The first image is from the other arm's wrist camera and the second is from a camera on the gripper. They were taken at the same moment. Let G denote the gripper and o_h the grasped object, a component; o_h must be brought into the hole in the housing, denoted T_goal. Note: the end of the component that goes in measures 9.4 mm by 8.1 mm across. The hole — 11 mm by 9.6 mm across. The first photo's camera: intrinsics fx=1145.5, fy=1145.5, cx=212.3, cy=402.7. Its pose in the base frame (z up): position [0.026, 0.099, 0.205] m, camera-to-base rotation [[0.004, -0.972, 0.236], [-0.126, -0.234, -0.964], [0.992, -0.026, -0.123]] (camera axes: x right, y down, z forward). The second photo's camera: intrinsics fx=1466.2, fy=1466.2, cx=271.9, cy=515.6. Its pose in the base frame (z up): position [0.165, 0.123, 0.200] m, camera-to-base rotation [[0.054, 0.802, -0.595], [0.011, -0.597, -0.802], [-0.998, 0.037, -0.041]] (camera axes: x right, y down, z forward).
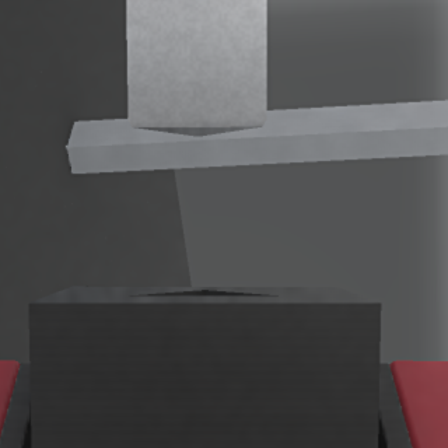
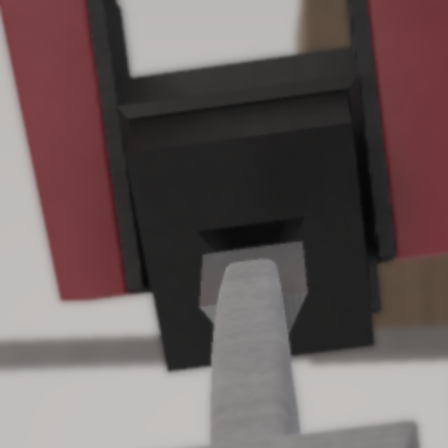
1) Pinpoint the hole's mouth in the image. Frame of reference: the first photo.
[205, 293]
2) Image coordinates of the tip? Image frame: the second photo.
[256, 273]
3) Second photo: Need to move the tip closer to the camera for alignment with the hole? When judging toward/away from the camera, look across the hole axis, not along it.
no
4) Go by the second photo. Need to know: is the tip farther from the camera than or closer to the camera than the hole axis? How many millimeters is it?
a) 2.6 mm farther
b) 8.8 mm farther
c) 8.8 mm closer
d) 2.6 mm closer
d
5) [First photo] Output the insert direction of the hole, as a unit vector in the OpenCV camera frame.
[0.00, 0.99, 0.14]
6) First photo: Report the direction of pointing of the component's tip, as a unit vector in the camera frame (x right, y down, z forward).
[0.01, 0.99, 0.14]
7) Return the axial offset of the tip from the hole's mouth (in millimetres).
11.6 mm
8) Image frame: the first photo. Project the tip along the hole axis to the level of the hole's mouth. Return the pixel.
[197, 295]
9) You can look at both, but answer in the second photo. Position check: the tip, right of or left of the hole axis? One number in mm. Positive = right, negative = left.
0.2
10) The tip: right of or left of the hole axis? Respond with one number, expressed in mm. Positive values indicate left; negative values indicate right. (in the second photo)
-0.2
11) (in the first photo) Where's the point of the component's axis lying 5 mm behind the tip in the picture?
[197, 57]
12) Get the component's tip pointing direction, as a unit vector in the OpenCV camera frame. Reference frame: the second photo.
[-0.02, -0.52, 0.85]
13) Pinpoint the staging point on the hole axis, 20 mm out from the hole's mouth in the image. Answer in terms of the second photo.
[254, 335]
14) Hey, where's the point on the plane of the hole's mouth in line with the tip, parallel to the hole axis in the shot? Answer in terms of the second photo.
[256, 229]
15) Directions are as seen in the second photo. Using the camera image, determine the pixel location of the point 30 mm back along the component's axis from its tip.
[259, 421]
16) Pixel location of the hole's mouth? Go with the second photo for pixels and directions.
[254, 253]
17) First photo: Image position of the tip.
[197, 130]
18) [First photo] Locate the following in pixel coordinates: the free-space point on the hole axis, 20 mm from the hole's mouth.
[205, 13]
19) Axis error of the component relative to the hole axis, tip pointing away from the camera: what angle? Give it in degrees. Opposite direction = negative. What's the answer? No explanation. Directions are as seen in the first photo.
0
